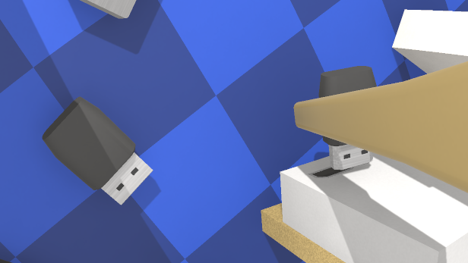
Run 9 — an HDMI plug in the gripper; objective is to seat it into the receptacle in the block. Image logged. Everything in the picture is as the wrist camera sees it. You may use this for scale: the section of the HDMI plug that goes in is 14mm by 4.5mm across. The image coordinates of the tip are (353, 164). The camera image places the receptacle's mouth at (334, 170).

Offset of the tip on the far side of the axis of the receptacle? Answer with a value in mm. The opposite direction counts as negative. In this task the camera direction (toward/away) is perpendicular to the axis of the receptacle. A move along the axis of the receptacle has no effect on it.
-1
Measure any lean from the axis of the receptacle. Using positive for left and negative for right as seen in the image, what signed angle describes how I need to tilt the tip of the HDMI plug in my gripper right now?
3°
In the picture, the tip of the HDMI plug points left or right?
right
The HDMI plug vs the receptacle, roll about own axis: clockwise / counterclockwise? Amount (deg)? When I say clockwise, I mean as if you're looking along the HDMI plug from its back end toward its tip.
15° clockwise
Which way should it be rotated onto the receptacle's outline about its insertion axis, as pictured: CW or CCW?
CCW
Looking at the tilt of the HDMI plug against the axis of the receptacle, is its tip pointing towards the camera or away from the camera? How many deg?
2° away
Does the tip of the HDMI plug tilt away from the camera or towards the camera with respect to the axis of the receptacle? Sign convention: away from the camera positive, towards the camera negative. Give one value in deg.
2
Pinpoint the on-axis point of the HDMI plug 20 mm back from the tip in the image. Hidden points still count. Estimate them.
(349, 103)
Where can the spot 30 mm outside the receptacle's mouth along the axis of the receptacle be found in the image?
(331, 78)
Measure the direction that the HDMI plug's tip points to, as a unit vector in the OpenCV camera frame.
[0.14, 0.94, 0.29]
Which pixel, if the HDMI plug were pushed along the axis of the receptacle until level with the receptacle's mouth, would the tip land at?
(353, 171)
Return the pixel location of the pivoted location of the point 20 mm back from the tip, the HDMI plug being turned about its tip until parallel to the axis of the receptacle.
(352, 102)
